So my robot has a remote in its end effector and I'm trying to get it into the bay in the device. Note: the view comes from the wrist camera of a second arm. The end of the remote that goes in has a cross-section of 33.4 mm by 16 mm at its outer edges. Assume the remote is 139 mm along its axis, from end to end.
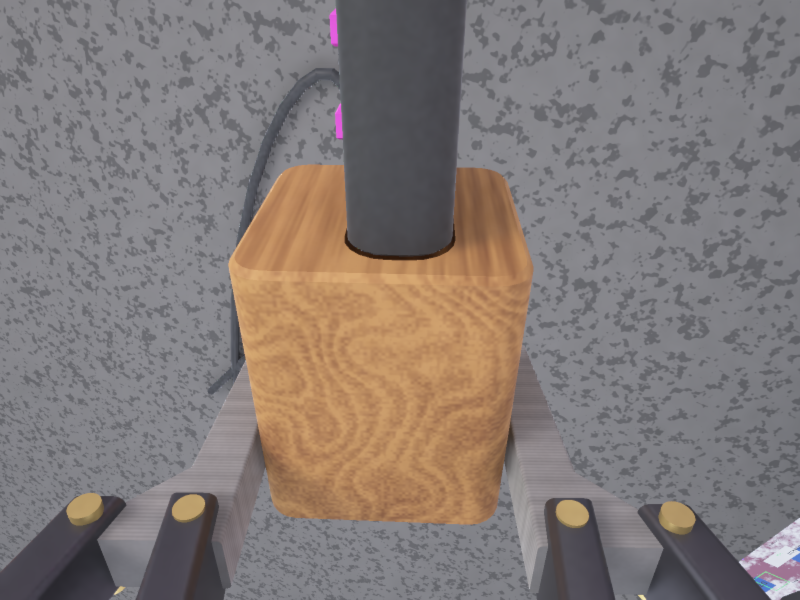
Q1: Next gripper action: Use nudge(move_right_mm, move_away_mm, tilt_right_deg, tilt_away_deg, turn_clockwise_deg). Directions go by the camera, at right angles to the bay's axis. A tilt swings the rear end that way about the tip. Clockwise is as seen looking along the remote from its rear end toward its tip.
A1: nudge(0.0, 0.0, 0, 0, 0)
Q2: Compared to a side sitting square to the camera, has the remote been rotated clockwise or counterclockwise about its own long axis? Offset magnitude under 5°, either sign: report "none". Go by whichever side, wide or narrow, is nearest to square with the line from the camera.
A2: none
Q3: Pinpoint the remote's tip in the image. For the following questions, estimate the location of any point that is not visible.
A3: (402, 209)
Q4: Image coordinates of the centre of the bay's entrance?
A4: (402, 209)
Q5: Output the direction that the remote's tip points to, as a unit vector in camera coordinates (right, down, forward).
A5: [0.00, 0.83, 0.55]
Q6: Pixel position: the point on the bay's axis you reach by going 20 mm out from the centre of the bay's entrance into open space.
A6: (403, 86)
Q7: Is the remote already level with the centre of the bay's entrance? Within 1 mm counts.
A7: yes
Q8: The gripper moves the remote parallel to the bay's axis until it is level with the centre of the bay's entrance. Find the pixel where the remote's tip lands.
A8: (402, 209)
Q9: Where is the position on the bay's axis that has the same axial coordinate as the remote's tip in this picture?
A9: (402, 209)
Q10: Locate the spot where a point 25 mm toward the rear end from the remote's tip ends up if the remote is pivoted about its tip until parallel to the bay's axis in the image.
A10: (403, 48)
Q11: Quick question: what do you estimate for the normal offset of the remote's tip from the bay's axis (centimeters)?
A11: 0.0 cm
